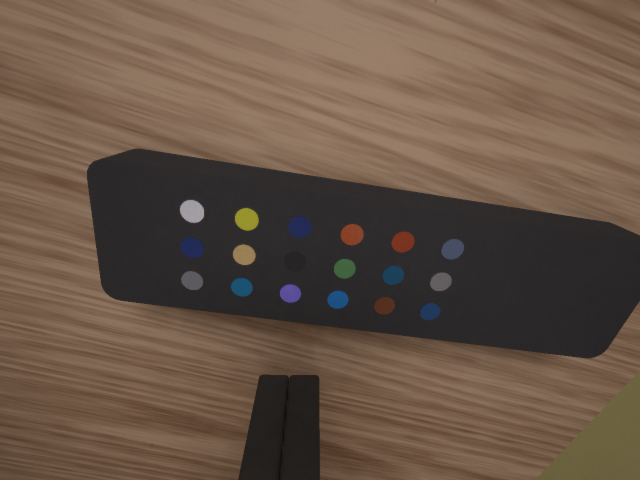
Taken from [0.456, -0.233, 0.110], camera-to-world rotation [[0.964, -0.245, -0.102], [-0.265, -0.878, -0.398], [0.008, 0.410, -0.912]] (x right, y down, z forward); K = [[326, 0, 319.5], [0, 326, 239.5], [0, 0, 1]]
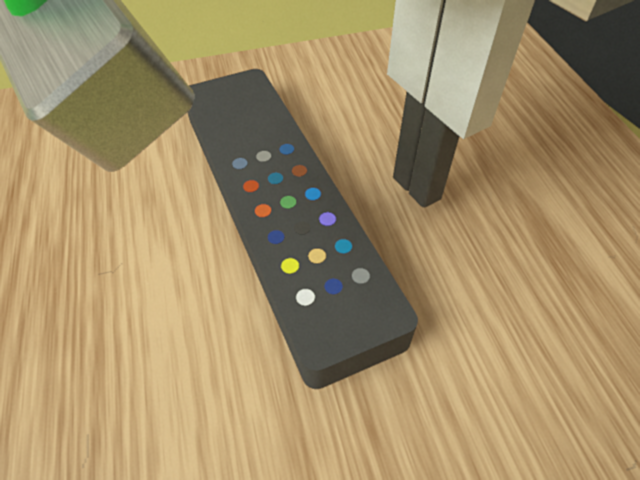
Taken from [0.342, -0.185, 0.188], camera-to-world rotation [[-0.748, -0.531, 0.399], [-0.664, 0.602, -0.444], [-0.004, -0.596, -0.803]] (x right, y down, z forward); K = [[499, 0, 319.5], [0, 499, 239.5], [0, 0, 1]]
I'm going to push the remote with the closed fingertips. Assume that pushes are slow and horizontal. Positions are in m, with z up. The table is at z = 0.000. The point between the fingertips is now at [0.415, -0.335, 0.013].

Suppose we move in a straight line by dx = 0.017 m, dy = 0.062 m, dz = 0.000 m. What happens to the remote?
It slides, and turns clockwise by about 20° (seen from above).

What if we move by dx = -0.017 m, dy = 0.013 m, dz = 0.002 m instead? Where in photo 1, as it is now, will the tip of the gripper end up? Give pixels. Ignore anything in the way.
[237, 374]

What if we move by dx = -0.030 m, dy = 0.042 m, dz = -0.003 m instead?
[178, 317]
